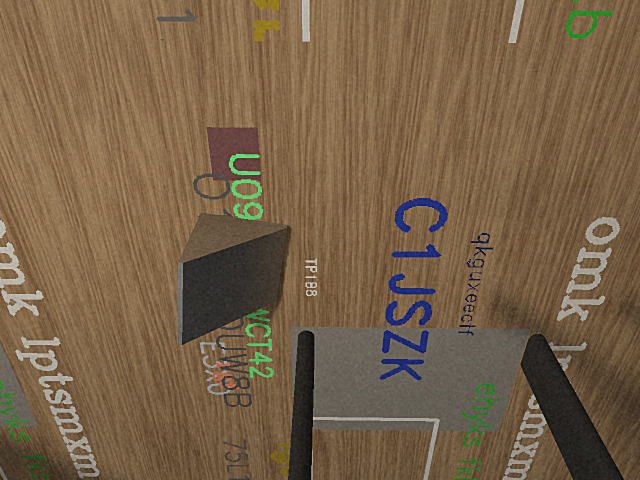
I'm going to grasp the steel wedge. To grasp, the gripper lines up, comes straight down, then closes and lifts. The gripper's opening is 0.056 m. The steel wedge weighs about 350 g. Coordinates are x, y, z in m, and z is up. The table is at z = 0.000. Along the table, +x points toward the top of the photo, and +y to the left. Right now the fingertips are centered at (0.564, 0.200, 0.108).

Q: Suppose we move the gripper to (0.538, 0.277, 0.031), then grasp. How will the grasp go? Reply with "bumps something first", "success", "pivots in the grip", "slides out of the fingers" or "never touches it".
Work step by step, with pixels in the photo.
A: Open fingertips: (141, 261) and (269, 263)
Their height above the table: 0.031 m
Way in: clear.
The fingers overlap it by 0.012 m from their tips.
Width at the pads: 0.014 m
Once gripped, the pads press on it about 25° from head-on.
Weight: about 350 g
Center of mass: (223, 272), 0.019 m horizontally from the middle of where it's gripped
That's more twist than the pads can resist.
Answer: pivots in the grip
